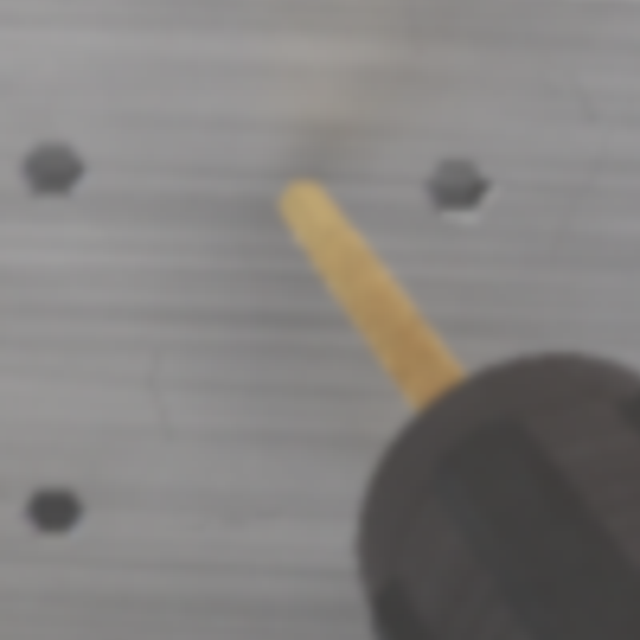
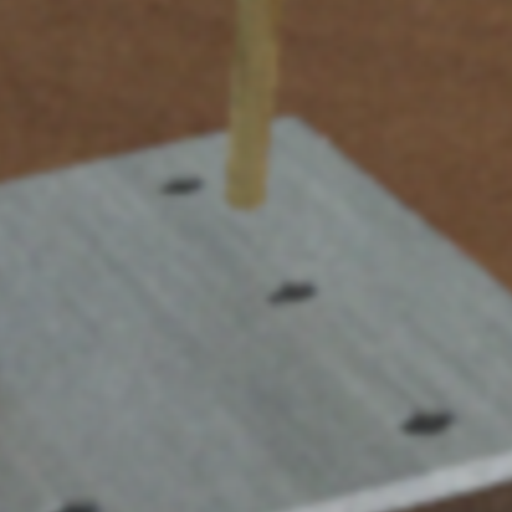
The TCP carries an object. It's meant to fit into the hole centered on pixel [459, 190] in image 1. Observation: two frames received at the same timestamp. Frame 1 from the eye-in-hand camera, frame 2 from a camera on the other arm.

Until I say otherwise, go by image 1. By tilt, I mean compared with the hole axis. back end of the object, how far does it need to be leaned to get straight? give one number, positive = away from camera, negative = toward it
+5°
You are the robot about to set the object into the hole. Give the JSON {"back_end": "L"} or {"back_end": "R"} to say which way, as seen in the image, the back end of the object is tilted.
{"back_end": "R"}
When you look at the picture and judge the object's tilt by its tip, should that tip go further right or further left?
The tip should go further right.
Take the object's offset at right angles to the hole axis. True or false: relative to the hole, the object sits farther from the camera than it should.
False
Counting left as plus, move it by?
-11 mm
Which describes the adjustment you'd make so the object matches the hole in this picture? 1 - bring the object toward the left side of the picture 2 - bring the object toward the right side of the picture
2
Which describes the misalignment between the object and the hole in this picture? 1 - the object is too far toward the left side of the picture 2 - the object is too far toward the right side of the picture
1
